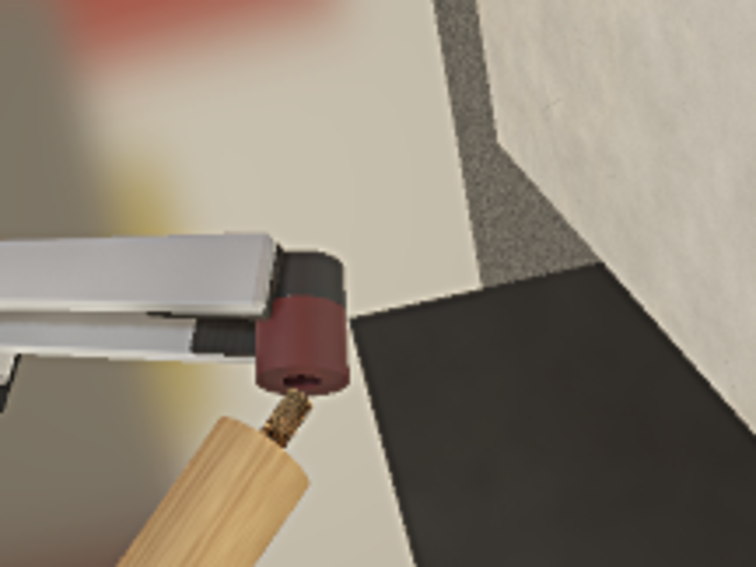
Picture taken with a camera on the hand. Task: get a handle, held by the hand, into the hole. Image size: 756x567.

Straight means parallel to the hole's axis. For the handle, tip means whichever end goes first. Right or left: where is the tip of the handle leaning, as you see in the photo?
right
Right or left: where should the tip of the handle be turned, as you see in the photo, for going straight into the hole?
left
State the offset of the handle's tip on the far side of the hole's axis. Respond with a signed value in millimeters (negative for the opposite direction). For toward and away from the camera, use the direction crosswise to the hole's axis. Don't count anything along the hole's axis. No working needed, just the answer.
1.3
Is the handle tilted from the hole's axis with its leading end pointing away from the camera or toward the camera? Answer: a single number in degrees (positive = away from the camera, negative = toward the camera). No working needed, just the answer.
6
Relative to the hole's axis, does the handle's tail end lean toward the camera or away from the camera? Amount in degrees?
Toward, 6°
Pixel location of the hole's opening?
[302, 382]
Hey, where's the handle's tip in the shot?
[300, 398]
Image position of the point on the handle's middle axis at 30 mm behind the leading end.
[209, 529]
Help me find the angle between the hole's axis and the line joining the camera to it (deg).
71°
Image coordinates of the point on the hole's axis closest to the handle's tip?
[302, 396]
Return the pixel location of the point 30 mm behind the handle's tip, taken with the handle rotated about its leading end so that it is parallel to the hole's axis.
[303, 565]
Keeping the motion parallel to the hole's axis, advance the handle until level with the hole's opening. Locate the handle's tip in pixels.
[300, 384]
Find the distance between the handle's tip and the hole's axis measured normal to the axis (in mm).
1.3 mm
